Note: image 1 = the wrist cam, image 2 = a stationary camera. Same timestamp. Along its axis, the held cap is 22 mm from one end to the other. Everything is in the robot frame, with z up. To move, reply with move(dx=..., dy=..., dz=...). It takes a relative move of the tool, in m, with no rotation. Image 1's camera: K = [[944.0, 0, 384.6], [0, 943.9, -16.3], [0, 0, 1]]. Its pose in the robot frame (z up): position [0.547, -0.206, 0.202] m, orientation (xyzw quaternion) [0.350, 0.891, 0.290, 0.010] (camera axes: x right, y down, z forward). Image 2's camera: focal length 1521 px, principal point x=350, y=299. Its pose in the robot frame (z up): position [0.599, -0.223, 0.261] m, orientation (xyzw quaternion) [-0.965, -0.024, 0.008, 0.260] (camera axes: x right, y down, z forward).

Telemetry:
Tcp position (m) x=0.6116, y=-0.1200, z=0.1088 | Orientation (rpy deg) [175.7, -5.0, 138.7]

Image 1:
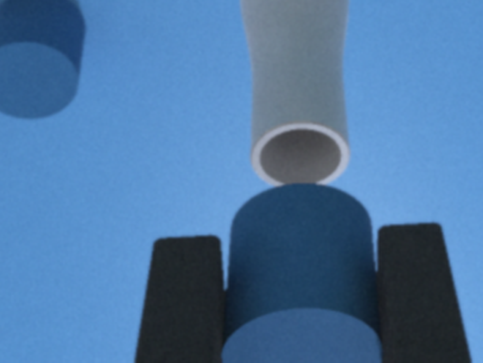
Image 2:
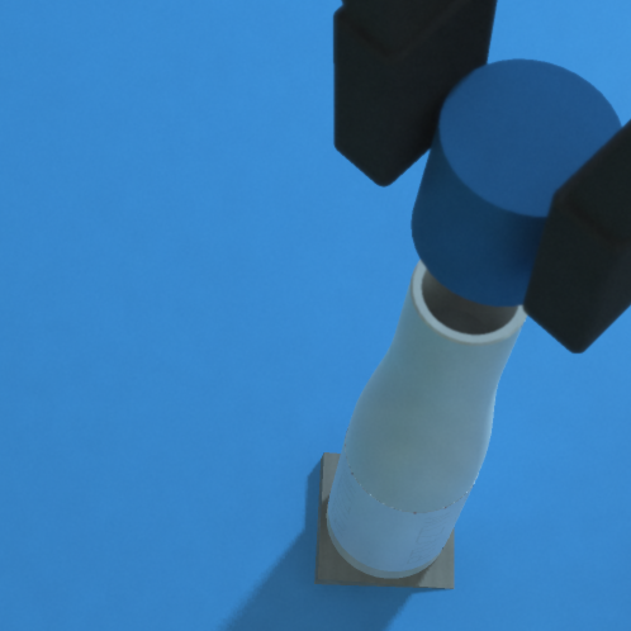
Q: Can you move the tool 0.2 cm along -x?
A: move(dx=-0.0020, dy=0.0000, dz=0.0000)
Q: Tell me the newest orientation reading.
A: [175.7, -5.0, 138.7]
